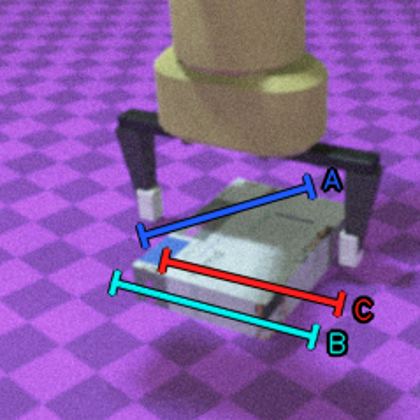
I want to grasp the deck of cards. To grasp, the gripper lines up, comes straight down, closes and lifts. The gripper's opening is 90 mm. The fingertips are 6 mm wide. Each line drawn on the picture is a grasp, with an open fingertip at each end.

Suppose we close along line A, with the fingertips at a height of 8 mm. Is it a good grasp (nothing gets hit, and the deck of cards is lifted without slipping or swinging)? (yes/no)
no
